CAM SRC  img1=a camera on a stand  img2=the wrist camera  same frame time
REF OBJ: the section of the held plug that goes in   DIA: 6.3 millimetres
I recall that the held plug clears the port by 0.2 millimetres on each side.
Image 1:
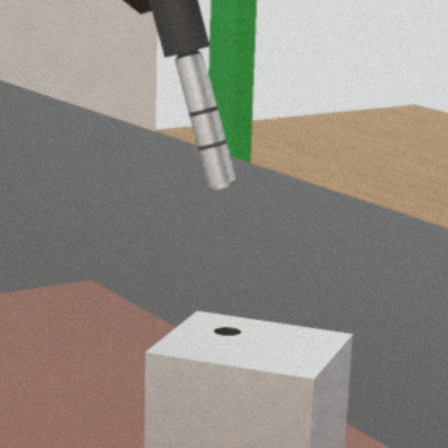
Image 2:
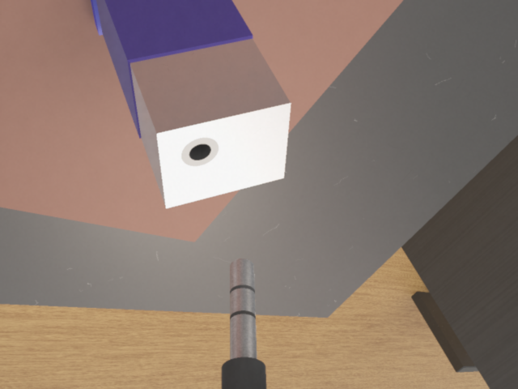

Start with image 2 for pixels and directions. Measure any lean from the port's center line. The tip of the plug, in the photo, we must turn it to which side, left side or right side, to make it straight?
left
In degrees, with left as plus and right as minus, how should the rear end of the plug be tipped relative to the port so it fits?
-17.6°
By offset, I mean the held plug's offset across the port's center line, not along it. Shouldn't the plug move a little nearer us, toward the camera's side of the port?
Yes
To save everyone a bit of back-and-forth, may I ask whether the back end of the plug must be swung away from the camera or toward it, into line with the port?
Away
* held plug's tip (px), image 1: (223, 187)
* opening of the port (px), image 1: (227, 331)
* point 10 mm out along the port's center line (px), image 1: (228, 291)
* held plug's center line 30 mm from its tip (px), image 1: (187, 52)
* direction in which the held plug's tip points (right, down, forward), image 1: [0.24, 0.94, 0.23]
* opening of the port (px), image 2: (200, 152)
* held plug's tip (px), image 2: (241, 263)
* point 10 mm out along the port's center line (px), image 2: (210, 176)
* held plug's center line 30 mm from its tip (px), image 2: (243, 367)
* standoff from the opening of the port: 36 mm
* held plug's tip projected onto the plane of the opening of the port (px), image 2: (201, 167)
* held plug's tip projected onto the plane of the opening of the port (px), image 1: (218, 340)
